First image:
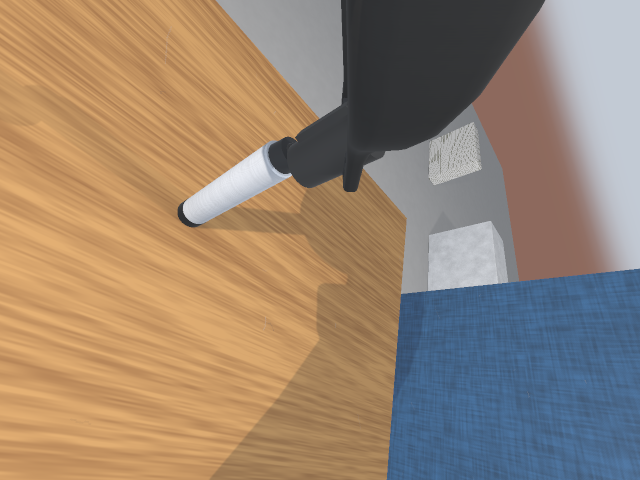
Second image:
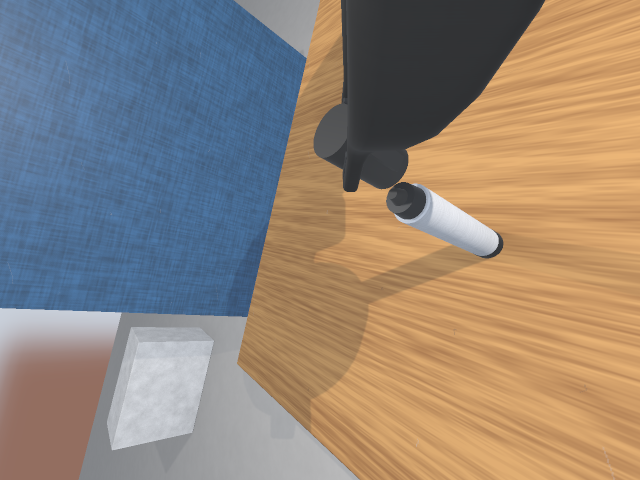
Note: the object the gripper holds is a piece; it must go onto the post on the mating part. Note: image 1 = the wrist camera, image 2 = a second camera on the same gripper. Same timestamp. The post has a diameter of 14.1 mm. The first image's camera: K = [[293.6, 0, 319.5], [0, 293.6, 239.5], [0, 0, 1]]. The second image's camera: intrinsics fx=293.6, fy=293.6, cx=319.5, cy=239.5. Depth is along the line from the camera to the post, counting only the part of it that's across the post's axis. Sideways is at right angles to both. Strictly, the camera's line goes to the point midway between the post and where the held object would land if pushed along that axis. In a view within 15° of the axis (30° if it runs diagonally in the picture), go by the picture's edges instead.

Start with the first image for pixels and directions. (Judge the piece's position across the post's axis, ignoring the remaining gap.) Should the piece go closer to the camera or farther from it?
Farther
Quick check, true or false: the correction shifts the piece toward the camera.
False
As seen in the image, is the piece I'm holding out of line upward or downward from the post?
downward
